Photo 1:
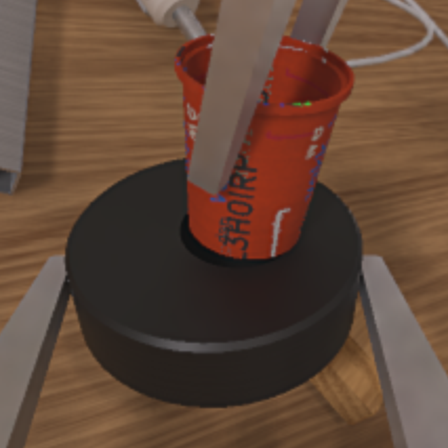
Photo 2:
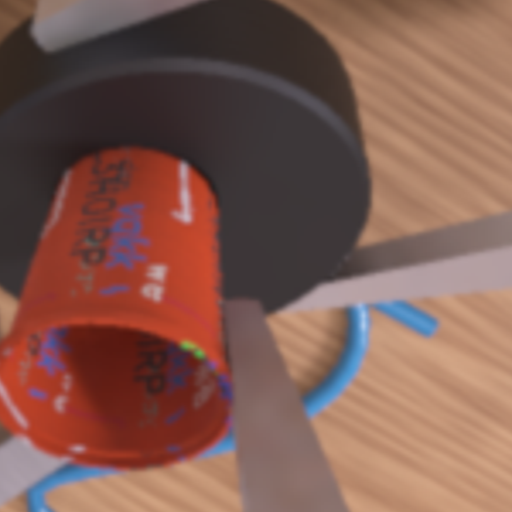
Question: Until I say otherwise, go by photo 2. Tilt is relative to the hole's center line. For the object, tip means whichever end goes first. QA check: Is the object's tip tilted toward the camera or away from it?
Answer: The tip is tilted 4° away from the camera.
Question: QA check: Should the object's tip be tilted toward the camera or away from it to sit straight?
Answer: The tip should be tilted 4° toward the camera.
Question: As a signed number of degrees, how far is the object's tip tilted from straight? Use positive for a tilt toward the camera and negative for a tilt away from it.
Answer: -4°
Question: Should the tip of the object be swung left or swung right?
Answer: It should be swung left.
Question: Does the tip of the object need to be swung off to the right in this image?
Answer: No.
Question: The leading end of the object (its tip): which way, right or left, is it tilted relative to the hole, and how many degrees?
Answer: Right, 6°
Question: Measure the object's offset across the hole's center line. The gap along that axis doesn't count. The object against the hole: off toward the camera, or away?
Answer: toward the camera
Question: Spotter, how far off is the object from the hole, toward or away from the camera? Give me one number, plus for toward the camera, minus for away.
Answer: +2.0 mm
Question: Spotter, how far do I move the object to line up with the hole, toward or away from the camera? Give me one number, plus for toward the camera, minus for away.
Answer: -2.0 mm
